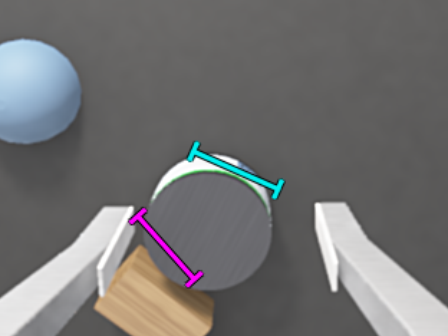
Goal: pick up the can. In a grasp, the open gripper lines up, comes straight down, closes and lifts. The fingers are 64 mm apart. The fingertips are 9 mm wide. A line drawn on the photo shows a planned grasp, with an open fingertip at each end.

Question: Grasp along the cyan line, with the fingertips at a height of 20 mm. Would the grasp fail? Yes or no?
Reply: Yes
